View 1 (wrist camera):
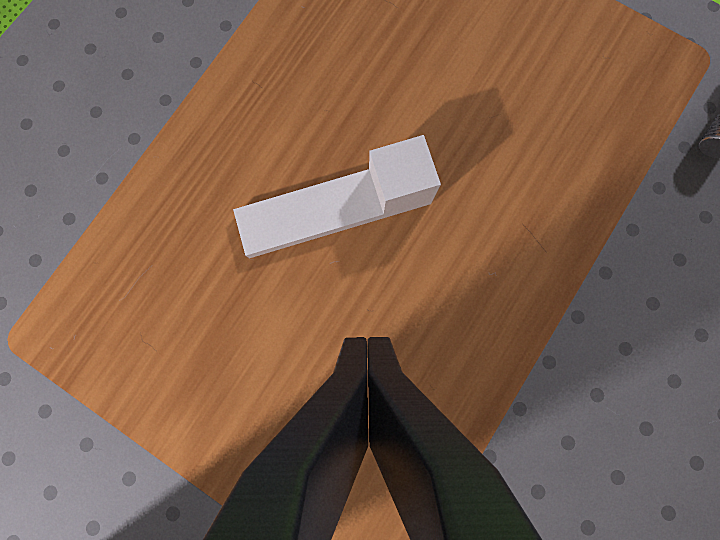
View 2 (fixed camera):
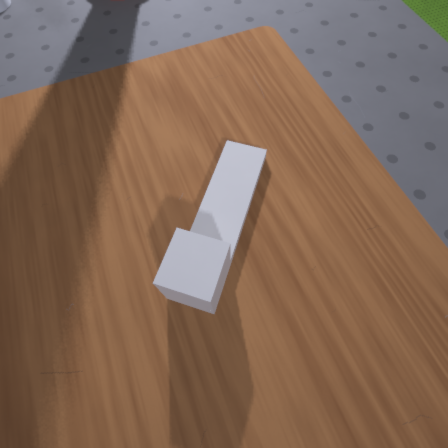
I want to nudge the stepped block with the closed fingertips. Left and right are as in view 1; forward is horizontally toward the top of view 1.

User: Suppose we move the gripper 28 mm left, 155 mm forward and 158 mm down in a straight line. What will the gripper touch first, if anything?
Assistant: The table
